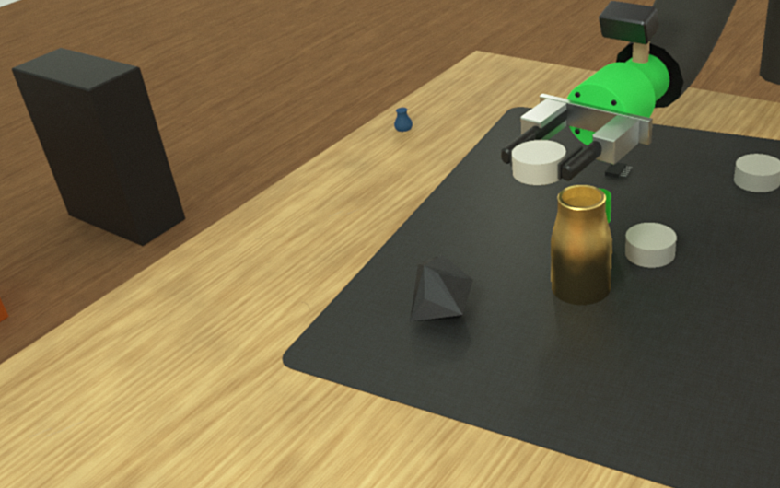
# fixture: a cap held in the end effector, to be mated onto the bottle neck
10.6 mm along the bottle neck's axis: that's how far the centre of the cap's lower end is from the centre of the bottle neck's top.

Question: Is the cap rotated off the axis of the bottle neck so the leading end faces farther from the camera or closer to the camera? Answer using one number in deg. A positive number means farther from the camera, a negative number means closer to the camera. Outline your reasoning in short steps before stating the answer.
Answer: If it were straight, the cap would be seen about 60° from end-on
It's seen about 62° from end-on
Its upper end leans 62 - 60 = 2° farther from the camera, so its leading end points closer to the camera
Answer: -2
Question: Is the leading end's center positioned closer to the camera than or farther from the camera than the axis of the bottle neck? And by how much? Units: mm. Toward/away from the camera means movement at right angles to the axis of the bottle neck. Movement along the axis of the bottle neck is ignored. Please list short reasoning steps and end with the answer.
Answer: Leading end at (539, 172), bottle neck at (581, 196)
Gap along the axis ≈ 10.6 mm
Pushed straight on, it lands at (539, 184)
Its miss has a component of 13.1 px farther from the camera
Scale that way ≈ 0.66 px/mm
Offset = 13.1 / 0.66 = 19.8 mm
Answer: 19.8 mm farther
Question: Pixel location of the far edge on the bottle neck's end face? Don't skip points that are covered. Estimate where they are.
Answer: (580, 184)
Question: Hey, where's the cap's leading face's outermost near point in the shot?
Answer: (538, 185)
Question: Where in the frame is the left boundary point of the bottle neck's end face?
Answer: (558, 196)
